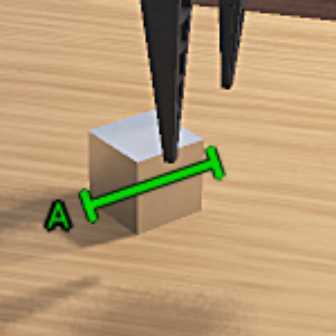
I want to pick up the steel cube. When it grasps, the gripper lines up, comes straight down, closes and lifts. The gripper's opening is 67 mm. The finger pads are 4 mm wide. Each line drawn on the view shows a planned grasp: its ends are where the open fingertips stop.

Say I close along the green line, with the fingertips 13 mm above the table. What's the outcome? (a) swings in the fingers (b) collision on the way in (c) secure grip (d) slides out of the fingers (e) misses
c
